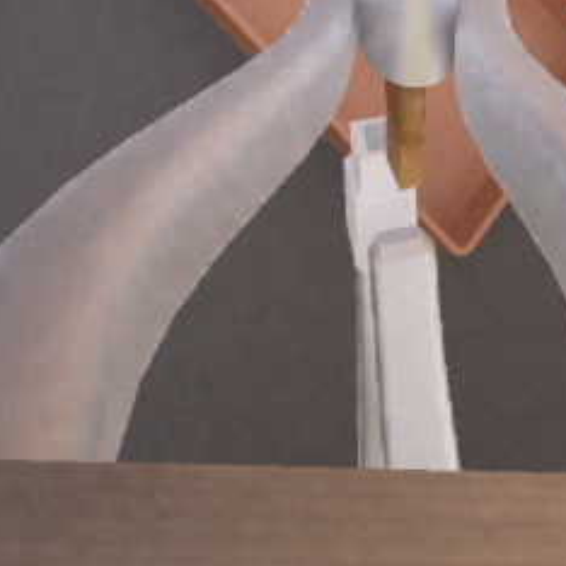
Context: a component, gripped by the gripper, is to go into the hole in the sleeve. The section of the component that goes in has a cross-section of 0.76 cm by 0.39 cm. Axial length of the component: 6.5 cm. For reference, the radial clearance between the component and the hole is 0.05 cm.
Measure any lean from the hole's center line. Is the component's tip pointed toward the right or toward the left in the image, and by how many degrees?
Toward the left, 2°
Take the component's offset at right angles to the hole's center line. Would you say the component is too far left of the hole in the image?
No
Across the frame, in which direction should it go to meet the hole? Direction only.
left
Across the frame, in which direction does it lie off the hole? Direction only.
right
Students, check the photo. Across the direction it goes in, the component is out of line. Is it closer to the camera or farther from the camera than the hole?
Closer
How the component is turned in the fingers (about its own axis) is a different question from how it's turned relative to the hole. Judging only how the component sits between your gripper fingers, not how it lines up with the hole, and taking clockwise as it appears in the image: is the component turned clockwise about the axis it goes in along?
No
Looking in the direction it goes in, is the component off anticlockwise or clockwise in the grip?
anticlockwise
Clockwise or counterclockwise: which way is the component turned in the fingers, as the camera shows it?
counterclockwise
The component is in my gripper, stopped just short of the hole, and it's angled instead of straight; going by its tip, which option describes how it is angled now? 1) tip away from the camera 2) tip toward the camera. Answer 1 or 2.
1
